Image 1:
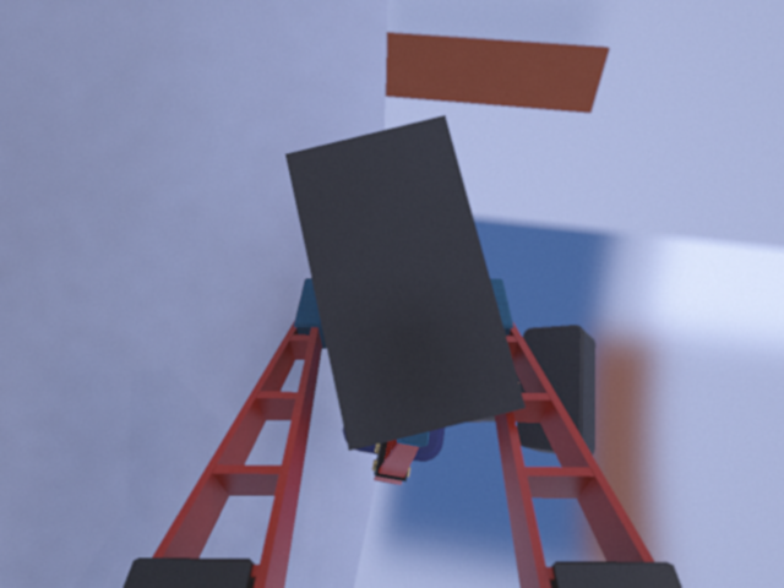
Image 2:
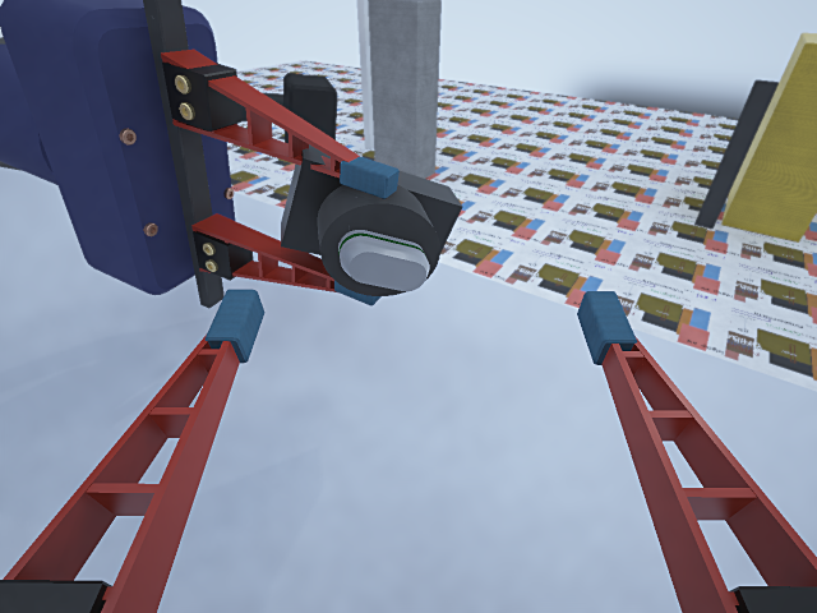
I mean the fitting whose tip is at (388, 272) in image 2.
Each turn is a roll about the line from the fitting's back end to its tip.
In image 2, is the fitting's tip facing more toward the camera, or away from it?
Toward
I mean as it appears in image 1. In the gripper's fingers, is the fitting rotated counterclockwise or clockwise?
Counterclockwise
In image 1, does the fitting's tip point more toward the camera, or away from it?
Away
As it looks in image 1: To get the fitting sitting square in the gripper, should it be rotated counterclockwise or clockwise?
Clockwise
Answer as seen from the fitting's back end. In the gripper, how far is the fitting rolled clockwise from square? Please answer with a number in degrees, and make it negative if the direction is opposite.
-13.8
